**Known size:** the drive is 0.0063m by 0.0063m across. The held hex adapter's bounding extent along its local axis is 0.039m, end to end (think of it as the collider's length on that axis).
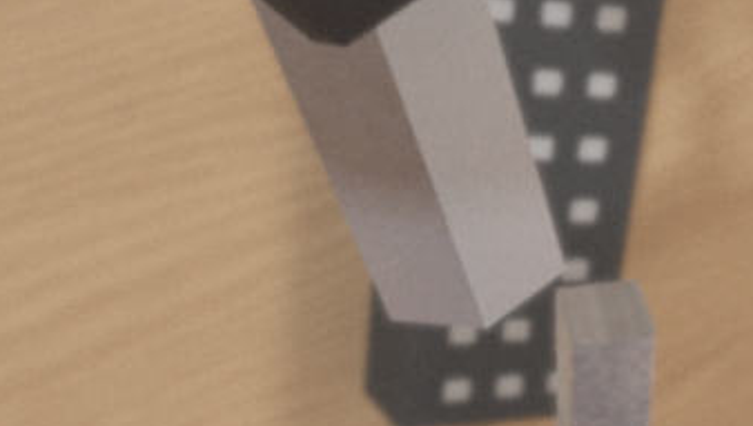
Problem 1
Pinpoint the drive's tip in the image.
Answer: (605,311)

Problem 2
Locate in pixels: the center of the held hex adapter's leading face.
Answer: (472,265)

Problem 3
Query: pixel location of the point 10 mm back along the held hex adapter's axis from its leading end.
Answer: (429,146)

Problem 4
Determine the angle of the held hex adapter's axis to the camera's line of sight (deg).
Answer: 51

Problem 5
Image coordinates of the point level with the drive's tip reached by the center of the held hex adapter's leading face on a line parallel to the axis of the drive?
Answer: (476,332)

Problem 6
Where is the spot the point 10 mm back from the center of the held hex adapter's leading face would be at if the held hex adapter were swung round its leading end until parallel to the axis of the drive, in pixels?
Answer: (464,141)

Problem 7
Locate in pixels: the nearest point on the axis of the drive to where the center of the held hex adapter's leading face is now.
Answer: (607,245)

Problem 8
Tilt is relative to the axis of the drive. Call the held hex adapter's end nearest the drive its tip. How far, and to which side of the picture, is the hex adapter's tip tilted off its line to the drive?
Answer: 13° to the right

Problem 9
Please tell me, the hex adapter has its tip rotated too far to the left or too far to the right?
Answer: Too far to the right.

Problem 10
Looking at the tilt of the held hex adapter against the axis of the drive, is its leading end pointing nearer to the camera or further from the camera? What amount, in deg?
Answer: 1 deg further

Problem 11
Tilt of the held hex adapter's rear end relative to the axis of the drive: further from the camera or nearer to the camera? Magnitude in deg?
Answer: 1 deg nearer

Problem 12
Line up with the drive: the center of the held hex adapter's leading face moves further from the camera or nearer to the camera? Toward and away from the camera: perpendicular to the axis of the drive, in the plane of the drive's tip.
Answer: further
